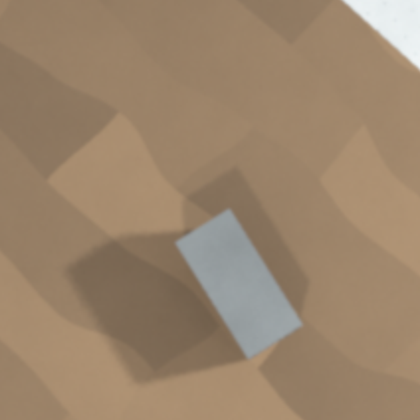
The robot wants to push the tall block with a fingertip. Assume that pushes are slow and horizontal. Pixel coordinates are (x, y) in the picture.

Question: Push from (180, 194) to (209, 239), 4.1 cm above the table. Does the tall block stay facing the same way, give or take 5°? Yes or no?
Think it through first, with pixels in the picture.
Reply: In the picture, it goes mostly down.
The center of mass is at (240, 288).
The push's line passes through the center of mass.
Pushing down, through the center of mass, slides it with almost no turn.
Answer: Yes
